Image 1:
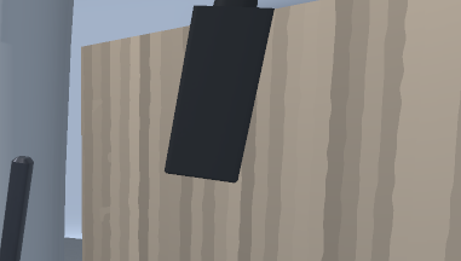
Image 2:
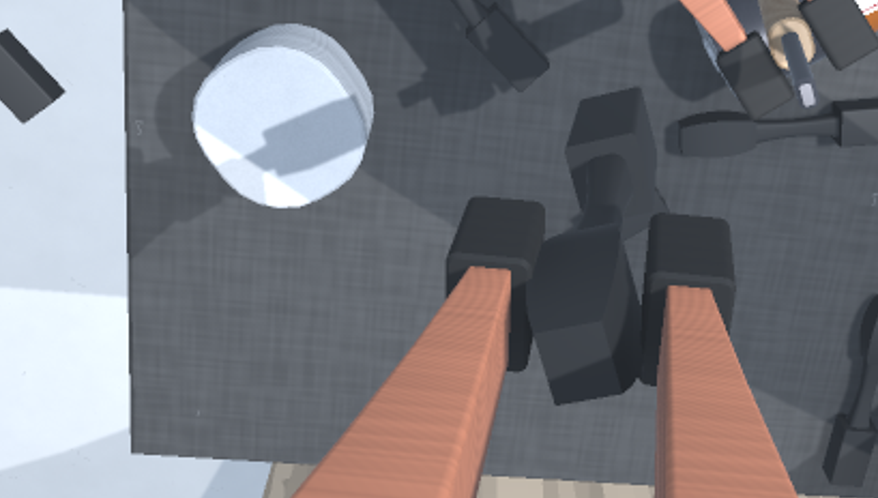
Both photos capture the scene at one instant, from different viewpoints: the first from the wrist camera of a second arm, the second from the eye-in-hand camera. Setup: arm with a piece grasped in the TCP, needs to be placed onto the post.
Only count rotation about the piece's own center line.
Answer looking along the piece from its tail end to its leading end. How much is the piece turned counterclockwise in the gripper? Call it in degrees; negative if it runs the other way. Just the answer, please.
19

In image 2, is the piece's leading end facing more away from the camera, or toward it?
Away
